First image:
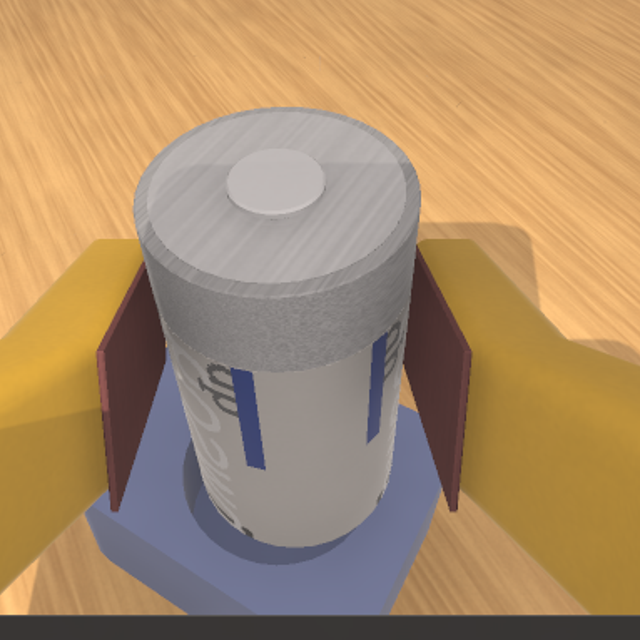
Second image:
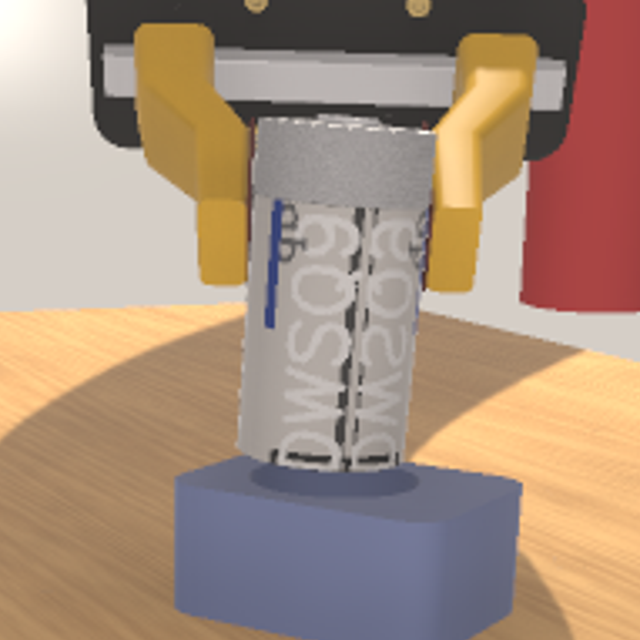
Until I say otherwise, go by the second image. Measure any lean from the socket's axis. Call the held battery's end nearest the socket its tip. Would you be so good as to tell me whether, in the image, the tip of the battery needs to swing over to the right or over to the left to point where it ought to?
It needs to swing 3° over to the right.
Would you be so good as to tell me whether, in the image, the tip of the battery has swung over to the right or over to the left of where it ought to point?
It has swung 3° over to the left.
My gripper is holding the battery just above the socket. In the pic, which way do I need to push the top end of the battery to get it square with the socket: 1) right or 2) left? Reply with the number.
2
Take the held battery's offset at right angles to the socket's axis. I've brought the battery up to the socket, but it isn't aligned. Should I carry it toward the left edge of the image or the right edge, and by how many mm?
The right edge, 3 mm
